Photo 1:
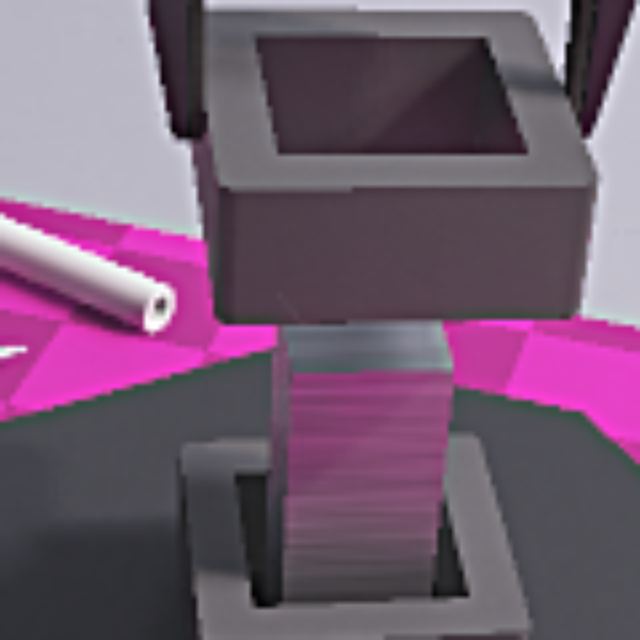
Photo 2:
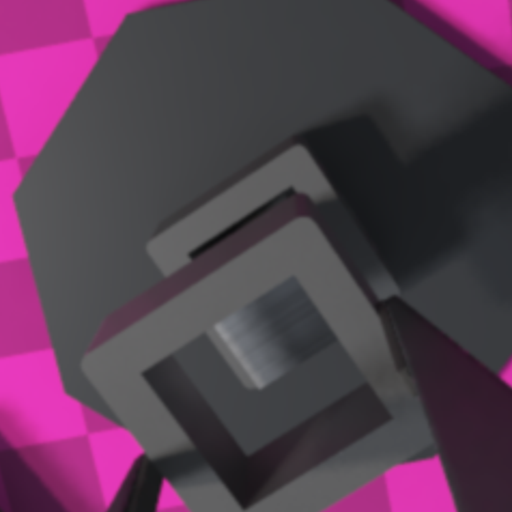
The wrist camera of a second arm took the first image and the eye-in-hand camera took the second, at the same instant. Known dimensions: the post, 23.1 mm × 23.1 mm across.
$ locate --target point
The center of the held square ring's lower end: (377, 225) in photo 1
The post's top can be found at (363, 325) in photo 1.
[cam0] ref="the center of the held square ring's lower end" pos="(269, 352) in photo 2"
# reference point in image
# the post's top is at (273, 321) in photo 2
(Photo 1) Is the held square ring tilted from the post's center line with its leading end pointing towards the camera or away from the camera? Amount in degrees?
0.0 degrees
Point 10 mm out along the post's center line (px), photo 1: (367, 267)
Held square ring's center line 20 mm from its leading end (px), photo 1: (386, 98)
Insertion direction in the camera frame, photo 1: [-0.09, 0.79, 0.61]
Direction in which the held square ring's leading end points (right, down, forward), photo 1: [-0.09, 0.79, 0.61]
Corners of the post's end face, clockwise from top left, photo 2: (200, 308), (288, 251), (346, 334), (259, 389)
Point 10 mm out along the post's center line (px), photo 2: (273, 337)
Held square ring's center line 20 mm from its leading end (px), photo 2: (268, 394)
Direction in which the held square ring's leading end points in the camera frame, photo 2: [-0.03, -0.21, 0.98]
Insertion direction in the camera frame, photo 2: [-0.03, -0.21, 0.98]
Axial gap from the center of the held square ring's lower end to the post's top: 17 mm
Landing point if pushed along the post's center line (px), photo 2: (269, 323)
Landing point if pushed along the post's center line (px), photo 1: (370, 325)
